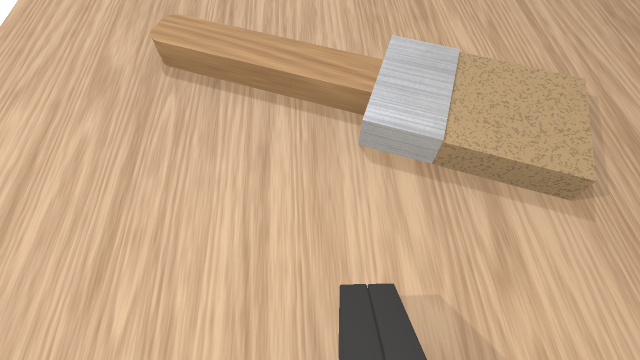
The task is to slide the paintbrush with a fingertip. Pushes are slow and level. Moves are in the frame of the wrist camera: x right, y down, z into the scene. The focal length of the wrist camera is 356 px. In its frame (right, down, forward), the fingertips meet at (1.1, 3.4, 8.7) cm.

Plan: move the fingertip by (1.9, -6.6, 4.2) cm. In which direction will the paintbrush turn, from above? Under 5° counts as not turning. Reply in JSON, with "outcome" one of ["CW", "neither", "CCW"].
{"outcome": "CCW"}
